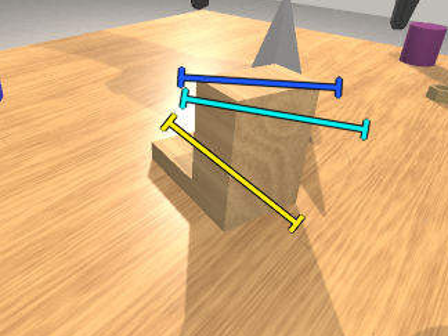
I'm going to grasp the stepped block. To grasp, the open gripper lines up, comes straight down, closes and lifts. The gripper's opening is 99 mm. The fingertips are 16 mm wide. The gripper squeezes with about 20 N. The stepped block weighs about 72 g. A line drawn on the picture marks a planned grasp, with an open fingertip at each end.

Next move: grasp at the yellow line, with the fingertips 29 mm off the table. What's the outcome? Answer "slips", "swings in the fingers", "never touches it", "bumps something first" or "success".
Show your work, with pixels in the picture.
Open fingertips: (168, 122) and (296, 223)
Way in: clear.
The fingers overlap it by 38 mm from their tips.
Width at the pads: 29 mm
Once gripped, the pads press on it head-on.
Weight: about 72 g
Center of mass: (238, 148), 21 mm horizontally from the middle of where it's gripped
The pads can hold that.
Answer: success
